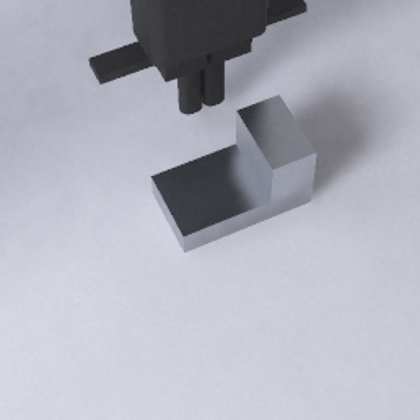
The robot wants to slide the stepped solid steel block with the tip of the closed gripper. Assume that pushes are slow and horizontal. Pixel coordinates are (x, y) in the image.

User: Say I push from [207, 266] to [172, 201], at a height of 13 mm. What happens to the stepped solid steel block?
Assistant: It slides, and turns clockwise by about 30° (seen from above).

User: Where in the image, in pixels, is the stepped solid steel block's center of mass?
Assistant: [247, 173]

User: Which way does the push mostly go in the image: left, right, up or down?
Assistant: up
